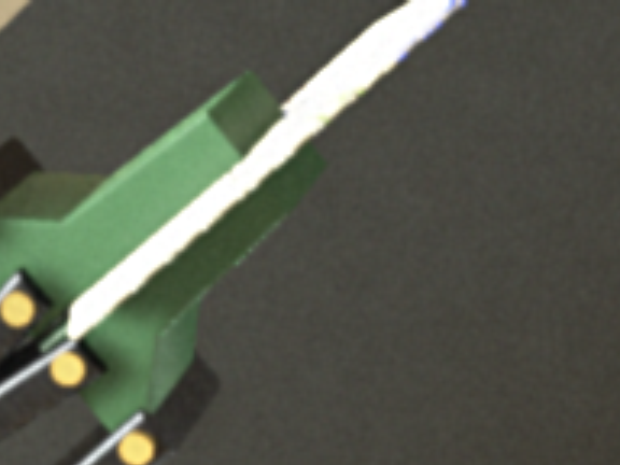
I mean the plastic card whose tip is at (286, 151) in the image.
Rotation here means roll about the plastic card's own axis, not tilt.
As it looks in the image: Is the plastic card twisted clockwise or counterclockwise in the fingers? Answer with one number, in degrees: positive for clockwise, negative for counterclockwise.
0.0
